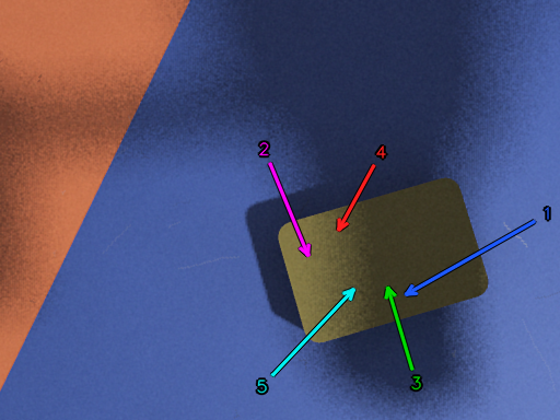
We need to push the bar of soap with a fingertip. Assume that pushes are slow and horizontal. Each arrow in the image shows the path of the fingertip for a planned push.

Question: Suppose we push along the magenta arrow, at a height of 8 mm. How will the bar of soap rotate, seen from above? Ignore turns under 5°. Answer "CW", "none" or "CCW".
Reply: CCW
